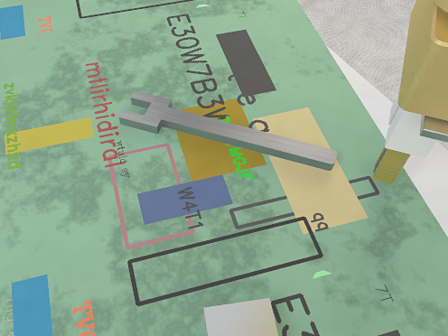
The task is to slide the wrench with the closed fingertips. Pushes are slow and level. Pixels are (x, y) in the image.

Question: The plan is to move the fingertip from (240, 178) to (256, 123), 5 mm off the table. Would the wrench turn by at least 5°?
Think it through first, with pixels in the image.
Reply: In the image, it goes mostly up.
The center of mass is at (217, 130).
The push's line passes right of the center of mass.
Pushing up, right of the center of mass, turns it counterclockwise.
Answer: Yes
